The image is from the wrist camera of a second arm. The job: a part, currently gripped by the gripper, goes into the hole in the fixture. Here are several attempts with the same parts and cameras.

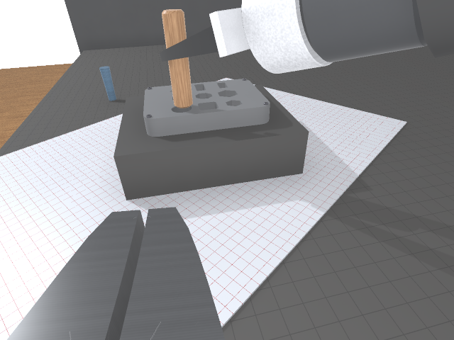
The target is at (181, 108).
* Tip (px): (183, 105)
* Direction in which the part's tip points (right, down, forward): [0.03, 0.83, 0.56]
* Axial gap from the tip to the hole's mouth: 0.0023 m

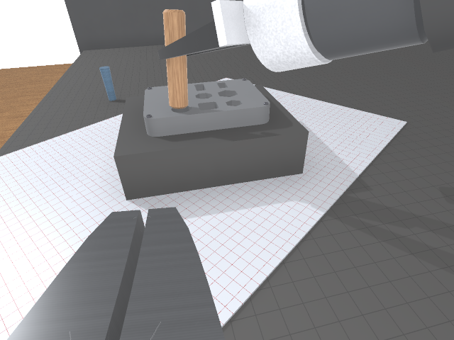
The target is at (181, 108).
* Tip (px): (178, 106)
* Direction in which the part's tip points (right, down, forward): [-0.03, 0.87, 0.50]
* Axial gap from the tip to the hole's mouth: 0.0025 m

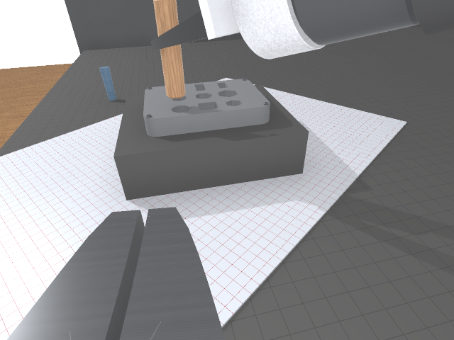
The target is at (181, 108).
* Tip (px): (176, 96)
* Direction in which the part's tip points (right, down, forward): [0.02, 0.83, 0.55]
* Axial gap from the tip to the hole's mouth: 0.0112 m

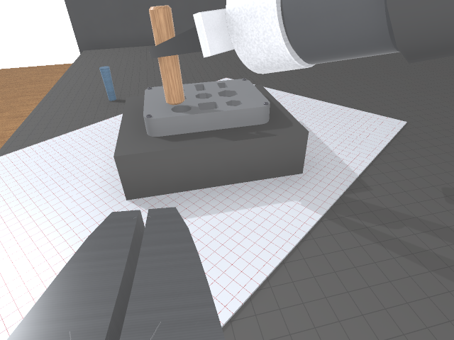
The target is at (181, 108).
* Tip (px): (175, 102)
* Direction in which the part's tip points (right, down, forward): [0.07, 0.84, 0.53]
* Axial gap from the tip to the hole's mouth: 0.0051 m

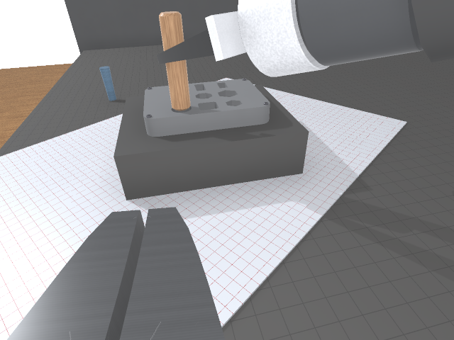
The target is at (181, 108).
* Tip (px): (181, 107)
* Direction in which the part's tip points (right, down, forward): [0.03, 0.83, 0.56]
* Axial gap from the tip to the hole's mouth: 0.0008 m

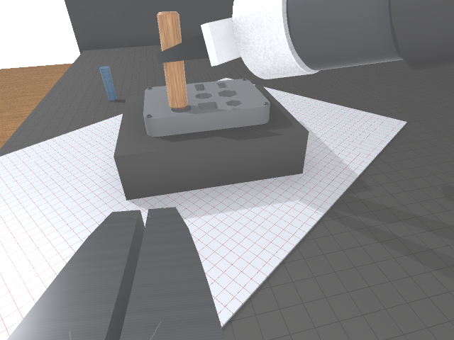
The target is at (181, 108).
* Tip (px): (178, 106)
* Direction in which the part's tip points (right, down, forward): [0.03, 0.86, 0.51]
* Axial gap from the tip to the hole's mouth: 0.0006 m

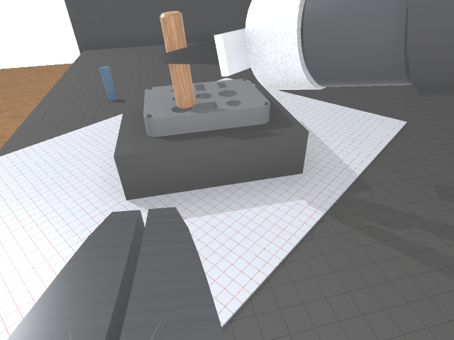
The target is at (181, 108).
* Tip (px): (186, 105)
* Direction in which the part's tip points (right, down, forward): [0.08, 0.80, 0.59]
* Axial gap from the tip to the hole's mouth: 0.0006 m

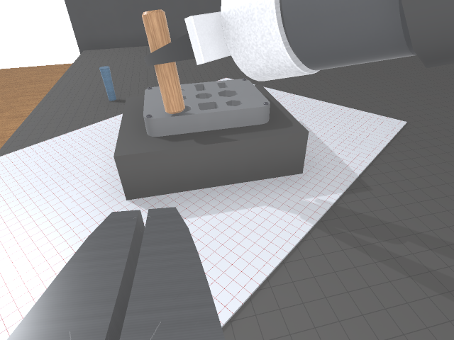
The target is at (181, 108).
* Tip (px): (175, 111)
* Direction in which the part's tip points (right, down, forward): [0.14, 0.87, 0.46]
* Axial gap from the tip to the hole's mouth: 0.0037 m
